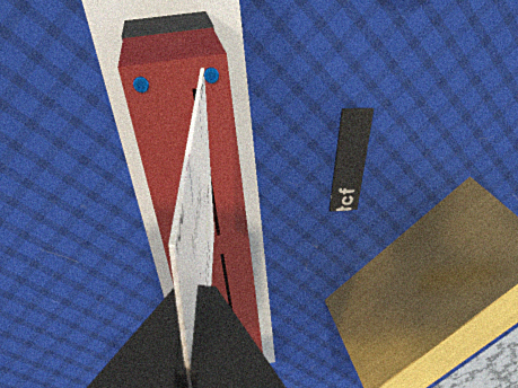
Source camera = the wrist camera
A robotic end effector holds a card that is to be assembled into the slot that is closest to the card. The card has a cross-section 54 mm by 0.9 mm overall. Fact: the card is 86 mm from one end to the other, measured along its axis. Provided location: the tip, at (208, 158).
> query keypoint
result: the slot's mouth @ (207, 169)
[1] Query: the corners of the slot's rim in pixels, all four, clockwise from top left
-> (192, 91), (197, 91), (220, 233), (216, 233)
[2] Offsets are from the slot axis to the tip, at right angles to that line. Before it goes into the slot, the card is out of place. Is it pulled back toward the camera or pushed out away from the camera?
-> Pulled back
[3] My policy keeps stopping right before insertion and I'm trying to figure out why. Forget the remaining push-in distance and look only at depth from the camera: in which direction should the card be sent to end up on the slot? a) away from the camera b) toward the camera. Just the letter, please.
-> a
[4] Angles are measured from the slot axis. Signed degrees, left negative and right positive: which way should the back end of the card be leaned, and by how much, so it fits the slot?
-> +8.0°
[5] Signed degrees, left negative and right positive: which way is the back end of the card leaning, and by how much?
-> -8.0°
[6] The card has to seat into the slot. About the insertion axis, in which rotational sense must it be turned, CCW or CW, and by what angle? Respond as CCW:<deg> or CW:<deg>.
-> CCW:5.3
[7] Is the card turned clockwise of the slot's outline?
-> Yes.
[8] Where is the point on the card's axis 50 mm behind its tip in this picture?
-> (199, 252)
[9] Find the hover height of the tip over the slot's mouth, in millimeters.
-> 12 mm
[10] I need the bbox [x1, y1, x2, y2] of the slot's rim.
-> [192, 91, 220, 233]
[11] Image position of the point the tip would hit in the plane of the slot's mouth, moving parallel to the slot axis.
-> (204, 144)
